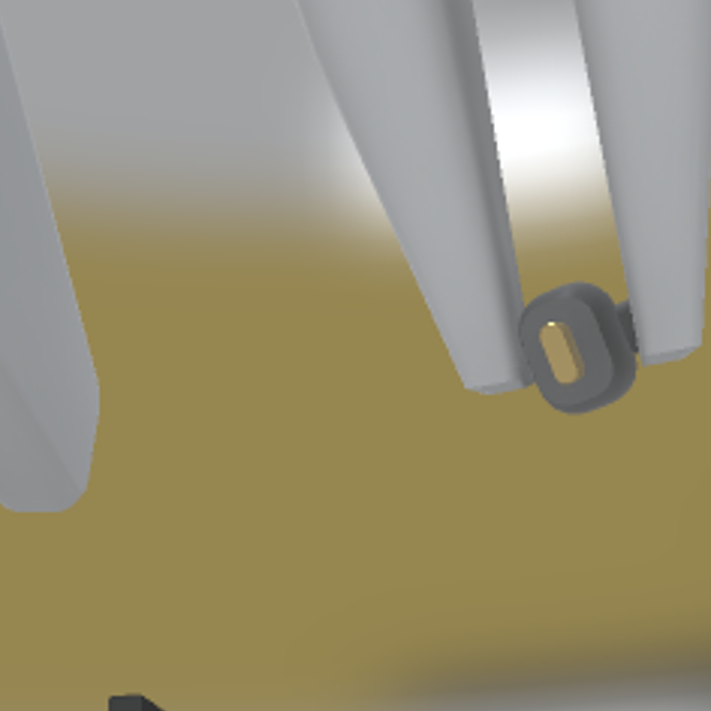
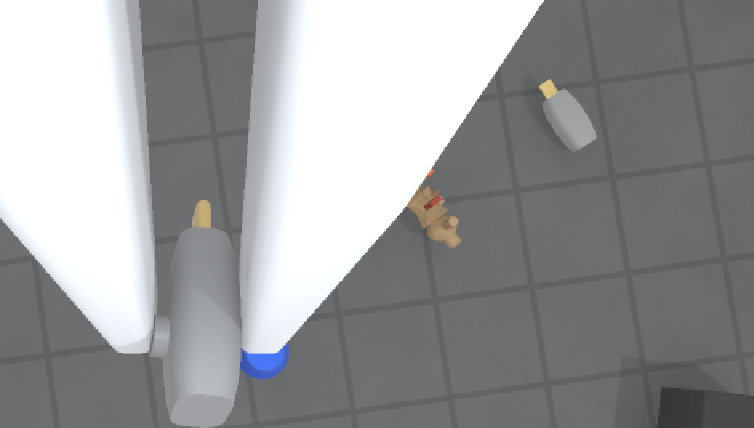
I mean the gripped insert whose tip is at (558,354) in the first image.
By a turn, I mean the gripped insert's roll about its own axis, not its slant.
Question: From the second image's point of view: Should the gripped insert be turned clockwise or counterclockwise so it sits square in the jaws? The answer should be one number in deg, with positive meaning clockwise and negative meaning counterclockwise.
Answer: -11
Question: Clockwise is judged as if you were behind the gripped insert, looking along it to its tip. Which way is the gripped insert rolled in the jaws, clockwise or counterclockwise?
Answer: Clockwise
